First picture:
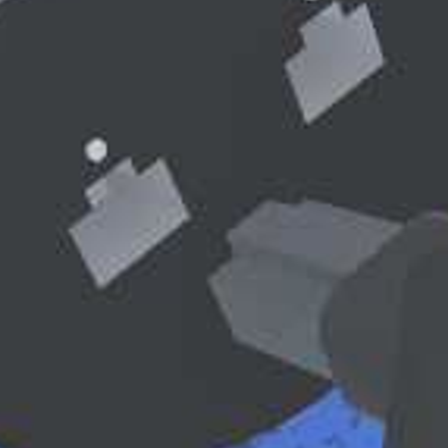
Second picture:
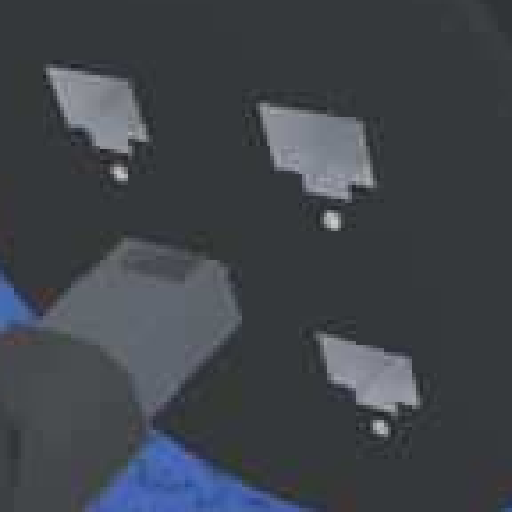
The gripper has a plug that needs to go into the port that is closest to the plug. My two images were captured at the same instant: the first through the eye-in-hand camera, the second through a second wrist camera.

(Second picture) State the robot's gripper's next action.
It's lined up and straight, so push it straight in.
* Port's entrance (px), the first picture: [131, 223]
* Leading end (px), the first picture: [268, 268]
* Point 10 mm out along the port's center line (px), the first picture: [190, 244]
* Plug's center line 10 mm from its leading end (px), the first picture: [349, 296]
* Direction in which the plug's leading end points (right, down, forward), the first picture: [-0.56, -0.27, 0.78]
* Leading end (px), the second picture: [184, 277]
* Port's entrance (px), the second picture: [316, 145]
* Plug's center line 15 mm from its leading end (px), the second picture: [80, 382]
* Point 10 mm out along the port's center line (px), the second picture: [257, 204]
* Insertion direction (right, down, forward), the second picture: [0.57, -0.69, 0.44]
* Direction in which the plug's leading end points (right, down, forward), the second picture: [0.57, -0.69, 0.44]
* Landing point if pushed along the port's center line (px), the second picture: [315, 147]
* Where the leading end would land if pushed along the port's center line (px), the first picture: [130, 220]
